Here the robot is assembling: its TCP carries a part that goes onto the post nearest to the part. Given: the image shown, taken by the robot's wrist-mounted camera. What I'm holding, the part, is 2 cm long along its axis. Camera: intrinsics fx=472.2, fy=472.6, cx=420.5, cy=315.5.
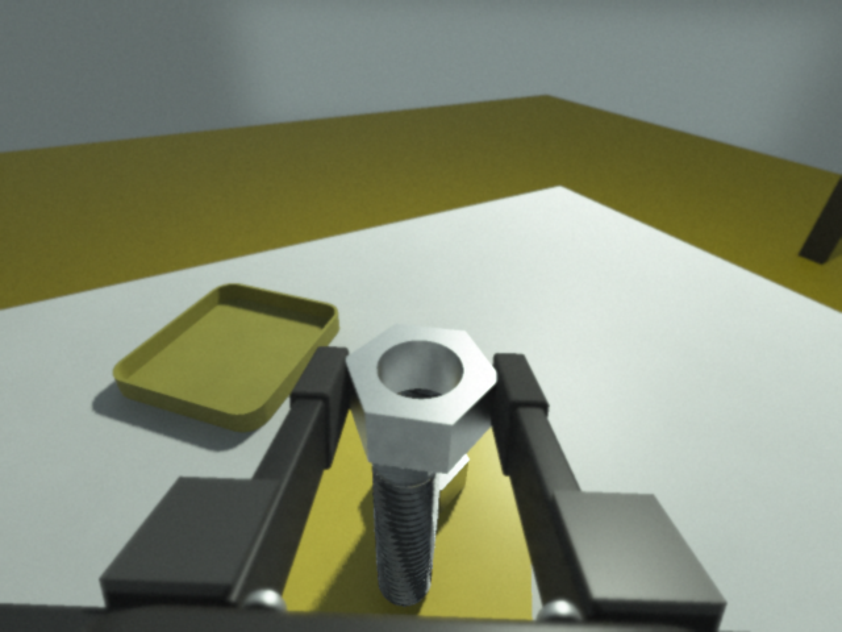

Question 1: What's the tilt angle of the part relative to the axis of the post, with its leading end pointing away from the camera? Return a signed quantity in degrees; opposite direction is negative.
0.0
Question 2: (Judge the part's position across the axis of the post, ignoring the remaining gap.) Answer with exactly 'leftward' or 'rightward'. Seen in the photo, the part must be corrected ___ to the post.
leftward
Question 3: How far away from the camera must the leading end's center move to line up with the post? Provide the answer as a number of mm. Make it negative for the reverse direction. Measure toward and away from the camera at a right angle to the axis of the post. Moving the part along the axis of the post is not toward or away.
+0.4
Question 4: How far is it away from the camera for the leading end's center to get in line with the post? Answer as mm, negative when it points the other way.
+0.4
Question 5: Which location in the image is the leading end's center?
(418, 417)
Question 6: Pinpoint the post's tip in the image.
(406, 455)
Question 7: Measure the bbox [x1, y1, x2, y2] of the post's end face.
[373, 429, 438, 483]
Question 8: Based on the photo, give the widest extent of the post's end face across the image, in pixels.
65 px
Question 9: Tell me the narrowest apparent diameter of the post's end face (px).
54 px
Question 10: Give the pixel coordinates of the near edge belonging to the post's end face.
(405, 483)
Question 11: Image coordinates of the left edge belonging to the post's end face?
(373, 454)
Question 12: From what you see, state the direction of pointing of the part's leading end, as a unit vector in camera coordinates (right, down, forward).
[-0.02, 0.81, 0.58]
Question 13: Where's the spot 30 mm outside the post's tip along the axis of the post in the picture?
(407, 390)
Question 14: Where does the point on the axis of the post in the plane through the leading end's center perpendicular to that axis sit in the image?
(406, 415)
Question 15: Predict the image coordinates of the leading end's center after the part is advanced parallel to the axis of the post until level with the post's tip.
(417, 456)
